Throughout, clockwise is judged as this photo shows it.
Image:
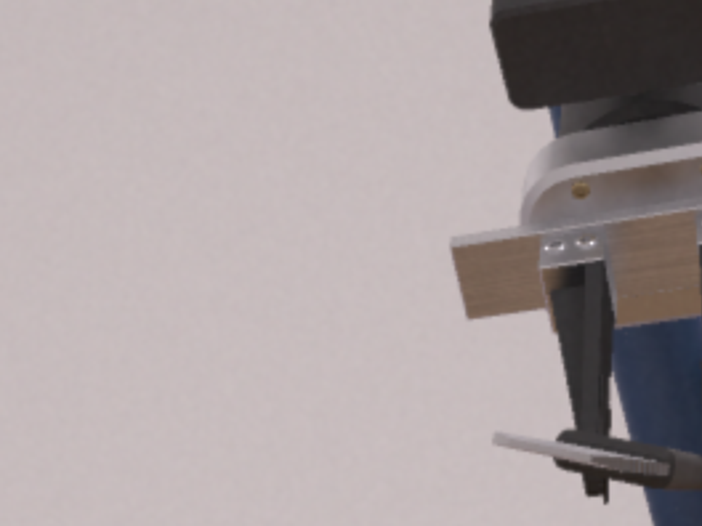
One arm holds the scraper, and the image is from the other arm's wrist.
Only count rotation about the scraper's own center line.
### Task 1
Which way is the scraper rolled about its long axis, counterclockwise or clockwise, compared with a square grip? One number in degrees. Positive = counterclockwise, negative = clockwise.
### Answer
-19
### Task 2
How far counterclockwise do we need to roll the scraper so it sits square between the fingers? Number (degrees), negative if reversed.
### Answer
19
